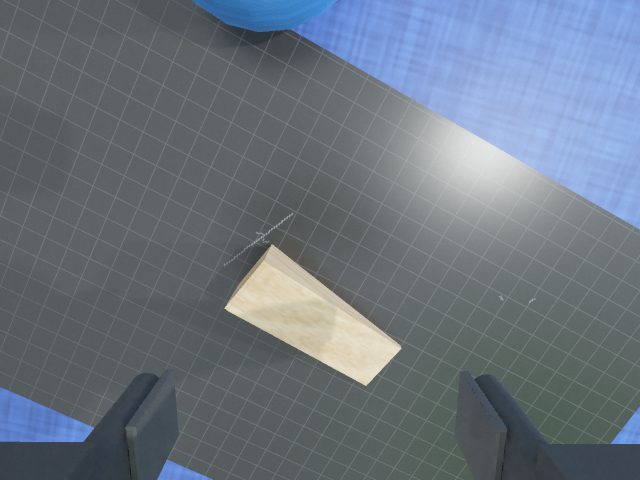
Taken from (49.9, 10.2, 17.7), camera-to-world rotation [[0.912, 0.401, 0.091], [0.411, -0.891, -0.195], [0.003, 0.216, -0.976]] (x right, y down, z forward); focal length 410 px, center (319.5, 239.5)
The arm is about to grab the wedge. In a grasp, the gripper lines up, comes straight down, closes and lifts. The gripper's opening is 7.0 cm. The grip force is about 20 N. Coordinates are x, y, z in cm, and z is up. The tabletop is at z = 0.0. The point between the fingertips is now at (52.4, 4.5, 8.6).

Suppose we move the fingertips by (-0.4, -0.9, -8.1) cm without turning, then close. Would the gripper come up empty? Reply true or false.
false

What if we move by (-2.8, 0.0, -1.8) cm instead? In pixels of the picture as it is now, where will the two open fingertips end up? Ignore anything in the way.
(106, 330) and (349, 331)

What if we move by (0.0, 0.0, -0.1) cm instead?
(178, 400) and (455, 401)

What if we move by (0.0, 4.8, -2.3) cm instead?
(262, 215) and (511, 216)

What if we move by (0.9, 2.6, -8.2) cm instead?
(279, 247) and (440, 248)
